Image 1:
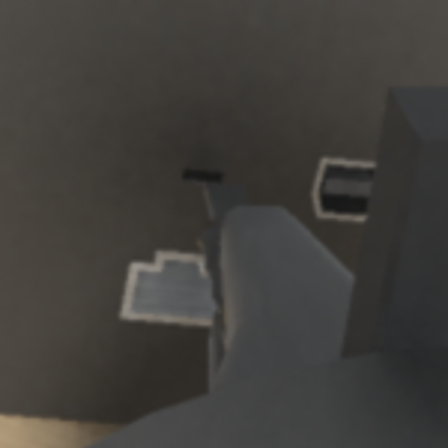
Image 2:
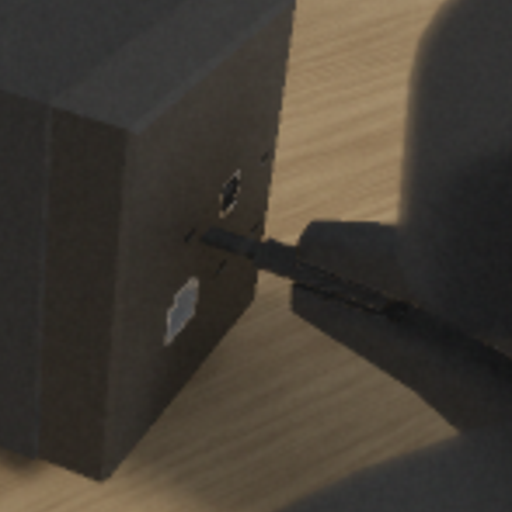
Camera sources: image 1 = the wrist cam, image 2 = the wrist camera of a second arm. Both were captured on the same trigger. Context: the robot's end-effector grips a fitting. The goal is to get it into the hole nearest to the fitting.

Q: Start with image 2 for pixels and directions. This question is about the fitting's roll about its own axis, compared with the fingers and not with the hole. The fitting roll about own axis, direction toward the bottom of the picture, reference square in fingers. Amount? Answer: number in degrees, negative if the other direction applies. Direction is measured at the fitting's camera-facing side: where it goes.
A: -5
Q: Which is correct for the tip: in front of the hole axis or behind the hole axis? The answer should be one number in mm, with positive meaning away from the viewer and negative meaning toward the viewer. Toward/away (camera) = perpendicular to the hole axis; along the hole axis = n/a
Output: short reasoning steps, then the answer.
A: Image 2: tip at (205, 234), hole at (190, 236)
Image 1: tip at (223, 187), hole at (202, 177)
Let g be the gap along the axis, d the offset away from image 2's camera, and s the offset downward in image 2
s ≈ -1.4 mm
In image 2 it looks 2.9 mm out along the axis: 0.95 g + 0.32 d = 2.9
In image 1 it looks 2.1 mm out along the axis: 0.52 g + 0.72 d + 0.46 s = 2.1
Solving: g = 2.3 mm, d = 2.1 mm
Answer: +2.1
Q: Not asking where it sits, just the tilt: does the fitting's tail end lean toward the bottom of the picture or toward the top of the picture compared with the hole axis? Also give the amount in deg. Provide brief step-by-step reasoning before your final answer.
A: Tip at (205, 234)
10 mm back along its center line: (250, 248)
If it were straight, that would be at (250, 248)
The difference has a component of 0.0 px toward the top of the picture
At about 4.9 px/mm, that's 0.0 / 4.9 = 0.0 mm
Its tail end leans asin(0.0 / 10) = 0° that way
Answer: 0°
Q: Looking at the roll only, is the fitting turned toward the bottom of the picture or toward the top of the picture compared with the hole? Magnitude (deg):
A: 1° down
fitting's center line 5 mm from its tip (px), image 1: (229, 207)
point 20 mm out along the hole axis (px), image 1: (224, 260)
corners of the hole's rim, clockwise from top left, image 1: (184, 169), (223, 173), (221, 184), (181, 180)
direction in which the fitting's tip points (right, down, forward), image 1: [0.00, -0.54, 0.84]
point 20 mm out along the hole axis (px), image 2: (280, 265)
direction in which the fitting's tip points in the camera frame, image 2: [-0.90, -0.31, 0.31]
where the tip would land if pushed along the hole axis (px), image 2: (195, 230)
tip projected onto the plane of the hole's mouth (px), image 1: (221, 178)
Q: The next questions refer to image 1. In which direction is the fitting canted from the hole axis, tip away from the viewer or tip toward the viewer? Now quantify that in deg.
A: 0°
